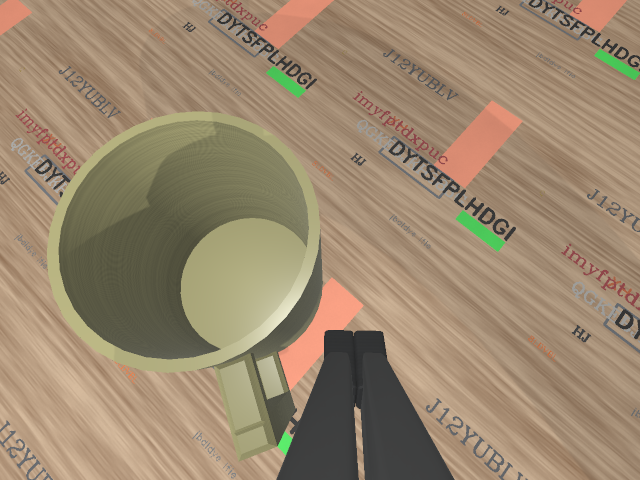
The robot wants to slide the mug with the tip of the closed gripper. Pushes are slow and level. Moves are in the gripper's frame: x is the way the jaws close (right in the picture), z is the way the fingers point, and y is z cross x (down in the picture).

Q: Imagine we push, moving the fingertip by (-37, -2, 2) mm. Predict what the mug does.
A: It slides, and turns clockwise by about 25° (seen from above).

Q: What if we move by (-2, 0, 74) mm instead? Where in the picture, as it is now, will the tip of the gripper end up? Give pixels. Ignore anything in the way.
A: (342, 228)

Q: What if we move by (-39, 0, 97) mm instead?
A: (276, 206)

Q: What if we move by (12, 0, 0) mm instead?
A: (386, 341)
